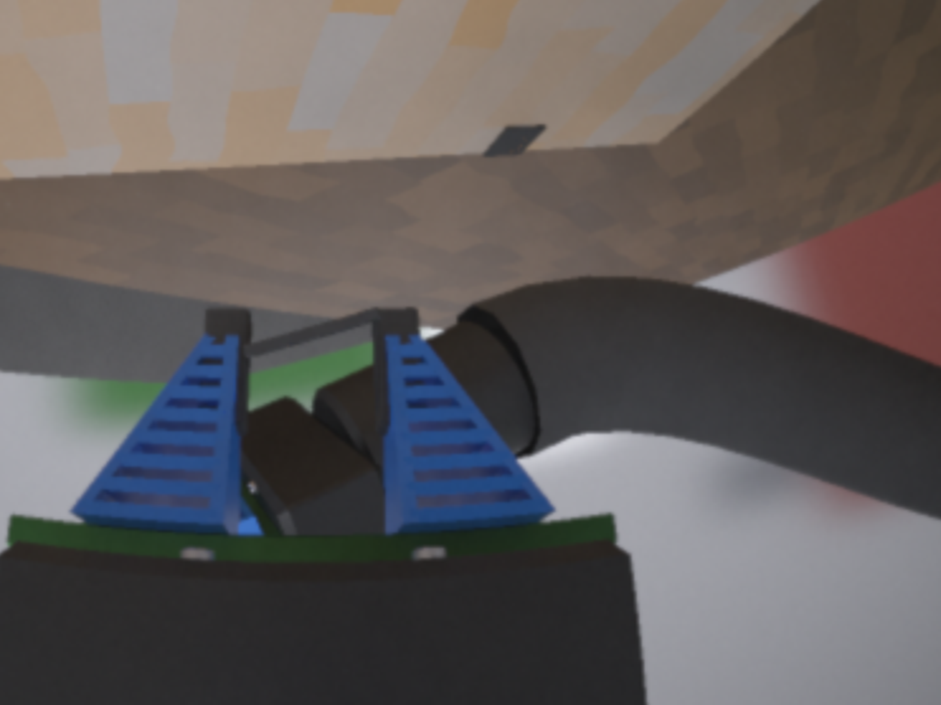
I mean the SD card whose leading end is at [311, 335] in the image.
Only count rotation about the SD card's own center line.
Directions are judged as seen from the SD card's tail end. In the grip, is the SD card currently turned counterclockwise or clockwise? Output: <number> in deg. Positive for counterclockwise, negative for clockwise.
16
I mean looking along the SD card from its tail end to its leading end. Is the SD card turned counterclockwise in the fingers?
yes
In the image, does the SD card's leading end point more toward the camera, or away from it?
away
